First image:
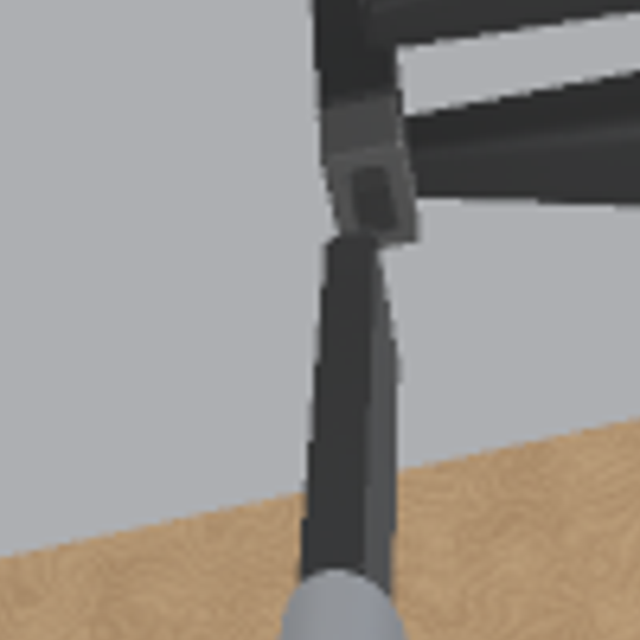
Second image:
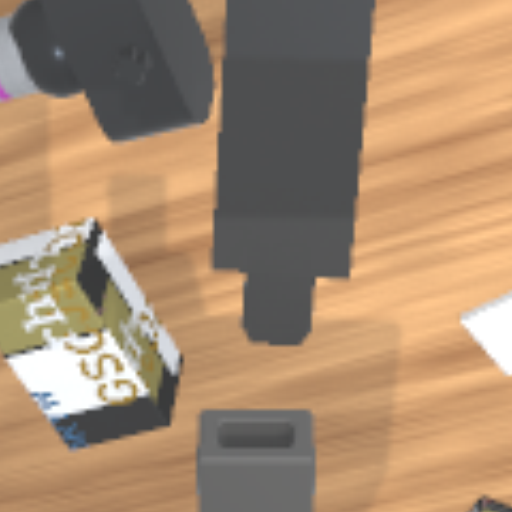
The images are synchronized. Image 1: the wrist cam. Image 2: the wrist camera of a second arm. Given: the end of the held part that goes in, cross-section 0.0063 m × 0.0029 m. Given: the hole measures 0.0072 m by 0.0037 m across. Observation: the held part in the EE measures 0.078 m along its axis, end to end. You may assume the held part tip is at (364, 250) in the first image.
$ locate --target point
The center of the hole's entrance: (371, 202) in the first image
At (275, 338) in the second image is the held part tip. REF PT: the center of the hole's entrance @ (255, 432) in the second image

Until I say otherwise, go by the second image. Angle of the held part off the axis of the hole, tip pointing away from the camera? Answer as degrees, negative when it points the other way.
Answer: -4
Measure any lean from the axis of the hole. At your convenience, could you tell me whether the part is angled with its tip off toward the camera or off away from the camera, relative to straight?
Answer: Toward
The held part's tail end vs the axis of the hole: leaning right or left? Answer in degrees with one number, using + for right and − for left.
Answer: 3
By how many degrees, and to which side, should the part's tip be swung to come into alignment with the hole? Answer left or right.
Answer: 3 degrees, right
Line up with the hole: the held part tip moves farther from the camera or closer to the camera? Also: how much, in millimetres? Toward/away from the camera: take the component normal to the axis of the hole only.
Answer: 0.8 mm closer
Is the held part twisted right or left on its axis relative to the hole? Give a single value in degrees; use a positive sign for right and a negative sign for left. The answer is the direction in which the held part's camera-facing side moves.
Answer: -2
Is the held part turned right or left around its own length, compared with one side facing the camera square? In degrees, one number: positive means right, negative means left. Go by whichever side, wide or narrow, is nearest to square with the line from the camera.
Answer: 1
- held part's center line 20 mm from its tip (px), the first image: (358, 385)
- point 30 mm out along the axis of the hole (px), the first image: (391, 411)
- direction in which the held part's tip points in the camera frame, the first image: [0.02, -0.32, 0.95]
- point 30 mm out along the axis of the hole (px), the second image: (255, 148)
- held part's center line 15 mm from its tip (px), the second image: (286, 189)
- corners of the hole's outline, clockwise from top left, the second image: (217, 419), (294, 419), (294, 446), (217, 446)
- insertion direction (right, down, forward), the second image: [0.00, 0.92, 0.39]
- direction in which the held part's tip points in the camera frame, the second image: [-0.06, 0.94, 0.33]
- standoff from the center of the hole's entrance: 9.9 mm
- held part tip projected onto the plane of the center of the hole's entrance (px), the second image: (274, 427)
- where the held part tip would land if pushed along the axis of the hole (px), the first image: (359, 188)
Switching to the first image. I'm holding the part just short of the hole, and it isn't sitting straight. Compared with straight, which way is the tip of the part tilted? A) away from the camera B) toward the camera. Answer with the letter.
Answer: A
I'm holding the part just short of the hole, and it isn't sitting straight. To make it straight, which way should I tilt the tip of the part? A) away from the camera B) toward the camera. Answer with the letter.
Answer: B
